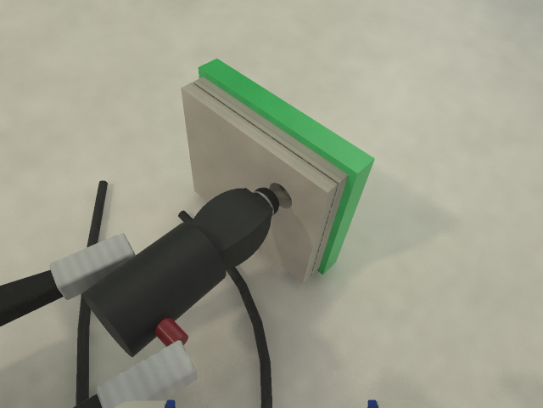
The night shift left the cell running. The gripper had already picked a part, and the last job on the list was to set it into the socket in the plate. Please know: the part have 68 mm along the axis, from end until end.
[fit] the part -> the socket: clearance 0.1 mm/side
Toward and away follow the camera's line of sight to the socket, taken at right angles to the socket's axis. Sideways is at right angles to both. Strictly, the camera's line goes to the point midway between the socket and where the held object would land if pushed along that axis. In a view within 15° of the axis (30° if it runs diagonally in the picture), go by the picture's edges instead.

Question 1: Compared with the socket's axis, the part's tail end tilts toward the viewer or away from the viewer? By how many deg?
toward, 2°

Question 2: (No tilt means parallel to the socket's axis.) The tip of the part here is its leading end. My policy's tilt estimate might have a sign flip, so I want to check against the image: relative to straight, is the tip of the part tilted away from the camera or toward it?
The tip is tilted away from the camera.

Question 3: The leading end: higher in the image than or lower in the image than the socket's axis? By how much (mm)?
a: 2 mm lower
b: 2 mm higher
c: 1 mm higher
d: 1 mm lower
b

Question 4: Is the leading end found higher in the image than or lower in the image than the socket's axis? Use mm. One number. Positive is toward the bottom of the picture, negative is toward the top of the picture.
-2
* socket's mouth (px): (280, 195)
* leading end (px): (269, 198)
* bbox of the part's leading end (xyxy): [260, 187, 279, 209]
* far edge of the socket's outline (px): (274, 200)
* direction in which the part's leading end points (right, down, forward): [0.67, -0.53, 0.53]
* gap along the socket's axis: 5 mm
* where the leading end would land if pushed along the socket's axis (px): (278, 192)
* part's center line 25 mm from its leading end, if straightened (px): (218, 237)
